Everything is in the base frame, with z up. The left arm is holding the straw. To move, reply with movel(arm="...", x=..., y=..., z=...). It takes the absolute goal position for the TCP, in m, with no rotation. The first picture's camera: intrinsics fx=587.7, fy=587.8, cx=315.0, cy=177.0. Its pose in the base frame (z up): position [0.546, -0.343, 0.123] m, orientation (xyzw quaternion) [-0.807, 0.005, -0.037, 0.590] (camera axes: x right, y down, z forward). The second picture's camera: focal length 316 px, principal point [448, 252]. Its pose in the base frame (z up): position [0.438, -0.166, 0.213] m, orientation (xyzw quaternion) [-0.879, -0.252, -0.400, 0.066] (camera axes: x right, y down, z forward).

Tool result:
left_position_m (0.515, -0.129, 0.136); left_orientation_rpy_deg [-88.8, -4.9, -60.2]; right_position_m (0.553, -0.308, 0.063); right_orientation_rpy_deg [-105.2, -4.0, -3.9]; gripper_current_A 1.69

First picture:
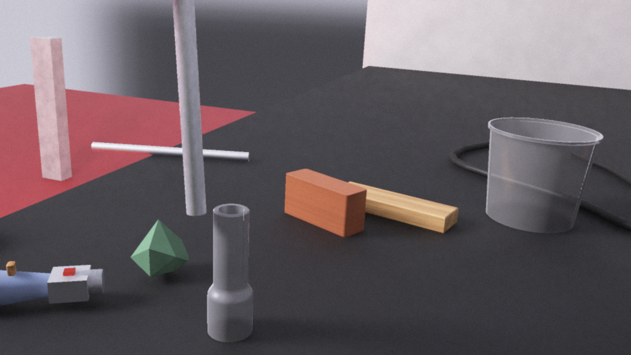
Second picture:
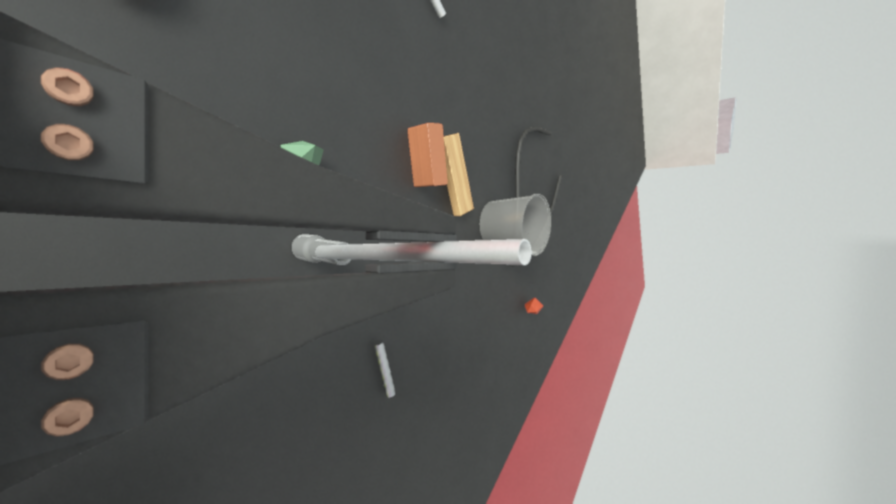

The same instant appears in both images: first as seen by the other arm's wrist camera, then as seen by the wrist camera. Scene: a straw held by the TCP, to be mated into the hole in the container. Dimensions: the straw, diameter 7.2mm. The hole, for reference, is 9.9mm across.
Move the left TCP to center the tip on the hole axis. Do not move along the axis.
movel(arm="left", x=0.527, y=-0.123, z=0.136)

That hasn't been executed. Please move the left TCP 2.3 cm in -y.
movel(arm="left", x=0.515, y=-0.152, z=0.136)
